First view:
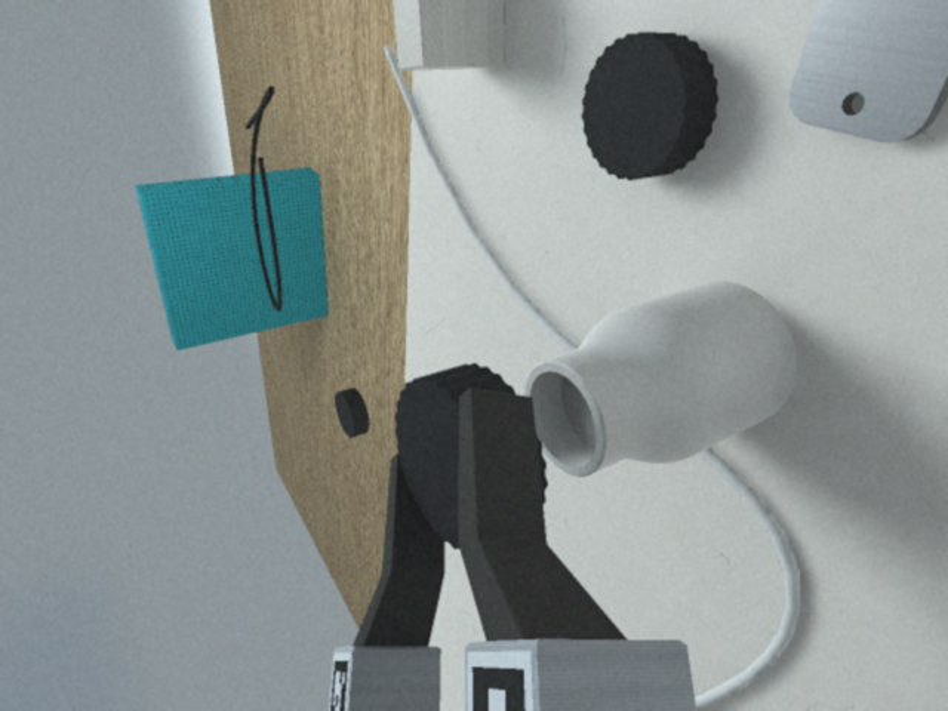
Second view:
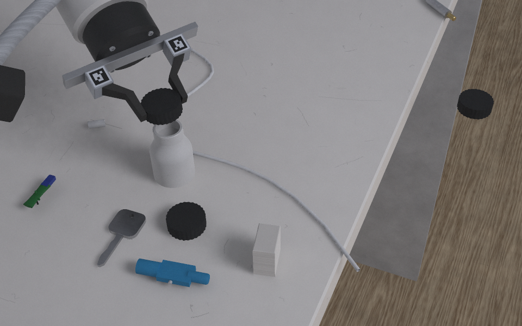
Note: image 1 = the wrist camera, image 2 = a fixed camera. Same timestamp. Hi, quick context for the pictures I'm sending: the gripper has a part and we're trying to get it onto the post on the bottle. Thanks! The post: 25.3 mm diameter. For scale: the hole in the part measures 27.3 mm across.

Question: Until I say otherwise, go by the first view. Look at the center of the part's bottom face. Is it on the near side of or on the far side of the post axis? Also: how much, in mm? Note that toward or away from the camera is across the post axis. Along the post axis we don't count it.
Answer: Near side, 2 mm
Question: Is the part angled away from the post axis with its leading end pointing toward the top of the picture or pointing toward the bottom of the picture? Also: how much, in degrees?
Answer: 0 degrees
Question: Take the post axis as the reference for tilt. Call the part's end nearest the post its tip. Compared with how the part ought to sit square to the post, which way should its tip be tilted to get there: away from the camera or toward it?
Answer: Toward it
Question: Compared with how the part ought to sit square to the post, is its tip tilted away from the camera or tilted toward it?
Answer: Away from the camera
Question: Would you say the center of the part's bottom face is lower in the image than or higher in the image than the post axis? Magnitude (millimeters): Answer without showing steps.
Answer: 0 mm
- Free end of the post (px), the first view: (560, 419)
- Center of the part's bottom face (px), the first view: (489, 446)
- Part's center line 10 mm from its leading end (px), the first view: (445, 463)
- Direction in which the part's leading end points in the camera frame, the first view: [0.81, -0.23, 0.54]
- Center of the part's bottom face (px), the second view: (163, 111)
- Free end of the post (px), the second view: (167, 127)
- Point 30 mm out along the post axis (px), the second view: (163, 100)
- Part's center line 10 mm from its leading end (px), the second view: (160, 102)
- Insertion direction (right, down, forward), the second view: [0.02, 0.71, 0.70]
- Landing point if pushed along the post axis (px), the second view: (165, 128)
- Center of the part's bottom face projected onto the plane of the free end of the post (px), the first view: (565, 416)
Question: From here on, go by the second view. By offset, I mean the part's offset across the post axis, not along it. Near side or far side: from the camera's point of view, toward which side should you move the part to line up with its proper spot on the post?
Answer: Far side
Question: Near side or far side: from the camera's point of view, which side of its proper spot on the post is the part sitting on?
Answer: Near side
